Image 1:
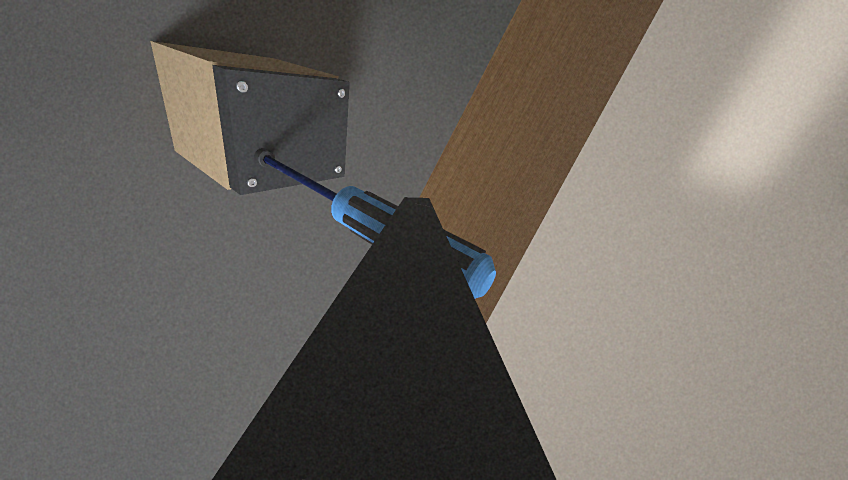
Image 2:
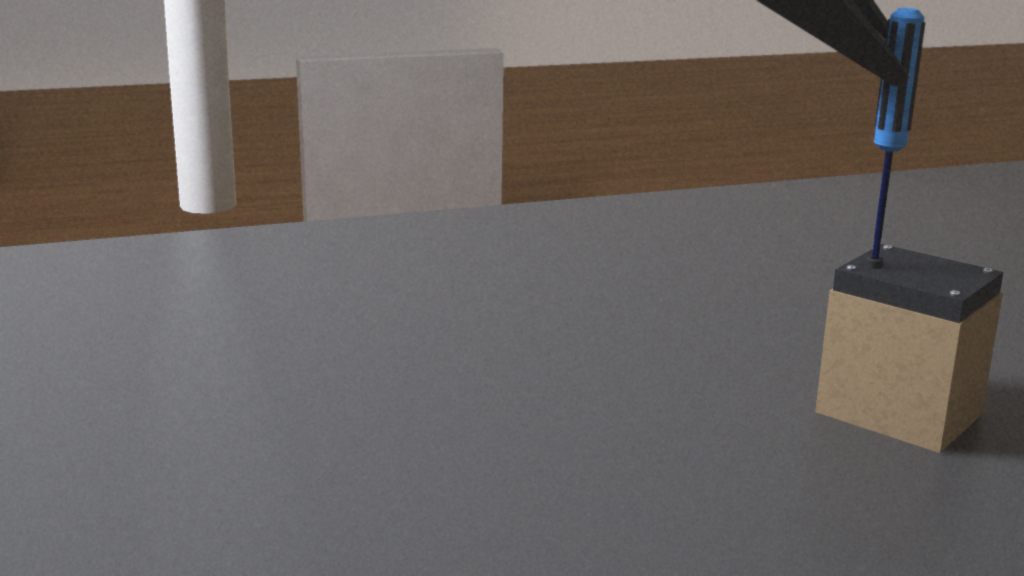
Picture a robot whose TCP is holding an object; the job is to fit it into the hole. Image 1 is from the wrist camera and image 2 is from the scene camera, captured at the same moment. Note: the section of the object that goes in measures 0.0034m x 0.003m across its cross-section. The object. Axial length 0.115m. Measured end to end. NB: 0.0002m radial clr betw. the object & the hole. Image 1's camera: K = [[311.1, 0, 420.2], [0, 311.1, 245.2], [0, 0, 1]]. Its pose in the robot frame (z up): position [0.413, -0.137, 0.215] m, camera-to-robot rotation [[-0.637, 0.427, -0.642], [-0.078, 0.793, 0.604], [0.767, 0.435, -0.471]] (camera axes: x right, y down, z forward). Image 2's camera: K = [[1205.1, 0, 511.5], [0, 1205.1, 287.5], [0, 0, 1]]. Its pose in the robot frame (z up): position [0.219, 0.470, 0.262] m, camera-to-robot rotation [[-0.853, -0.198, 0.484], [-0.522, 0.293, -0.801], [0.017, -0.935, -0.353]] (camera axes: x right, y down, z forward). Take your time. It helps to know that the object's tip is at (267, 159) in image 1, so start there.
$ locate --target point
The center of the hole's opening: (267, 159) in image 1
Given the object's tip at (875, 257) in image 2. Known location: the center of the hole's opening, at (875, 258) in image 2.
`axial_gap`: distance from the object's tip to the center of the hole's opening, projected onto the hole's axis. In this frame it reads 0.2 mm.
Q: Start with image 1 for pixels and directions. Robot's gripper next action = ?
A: It's lined up and straight, so guide it straight in.
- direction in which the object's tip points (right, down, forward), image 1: [-0.77, -0.43, 0.47]
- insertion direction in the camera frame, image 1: [-0.77, -0.44, 0.47]
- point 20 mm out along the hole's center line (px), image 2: (880, 217)
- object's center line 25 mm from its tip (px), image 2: (881, 206)
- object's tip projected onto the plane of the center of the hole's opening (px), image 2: (875, 257)
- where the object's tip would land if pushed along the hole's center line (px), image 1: (267, 159)
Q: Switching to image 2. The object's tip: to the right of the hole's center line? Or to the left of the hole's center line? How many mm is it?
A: 0.1 mm left
